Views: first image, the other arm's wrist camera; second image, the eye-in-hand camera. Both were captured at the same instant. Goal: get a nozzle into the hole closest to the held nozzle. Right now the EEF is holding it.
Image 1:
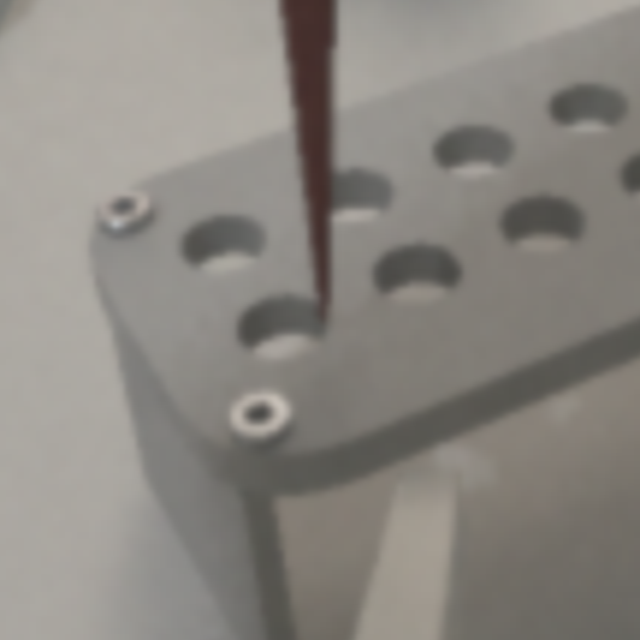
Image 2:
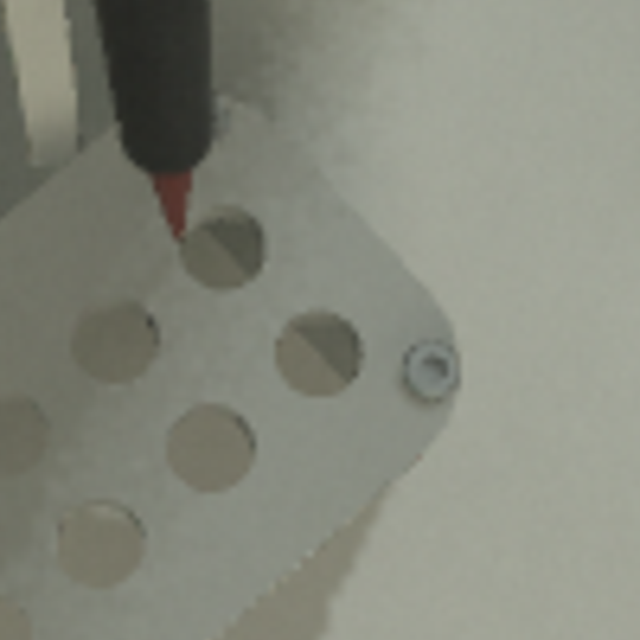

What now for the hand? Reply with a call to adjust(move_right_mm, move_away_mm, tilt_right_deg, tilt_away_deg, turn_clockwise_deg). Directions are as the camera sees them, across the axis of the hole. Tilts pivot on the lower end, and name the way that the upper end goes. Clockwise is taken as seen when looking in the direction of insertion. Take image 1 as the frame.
adjust(-3.9, 2.2, -3, -1, 0)
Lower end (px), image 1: (324, 318)
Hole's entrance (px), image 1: (282, 325)
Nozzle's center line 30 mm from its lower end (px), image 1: (309, 41)
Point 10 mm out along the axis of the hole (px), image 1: (270, 243)
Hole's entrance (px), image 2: (222, 247)
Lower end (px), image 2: (178, 236)
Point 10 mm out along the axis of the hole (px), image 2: (226, 220)
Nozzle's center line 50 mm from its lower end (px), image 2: (162, 89)
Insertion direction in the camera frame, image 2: [0.06, 0.16, 0.98]
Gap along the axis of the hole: 2.1 mm
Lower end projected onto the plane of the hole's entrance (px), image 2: (177, 241)
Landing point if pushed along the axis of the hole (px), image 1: (326, 334)
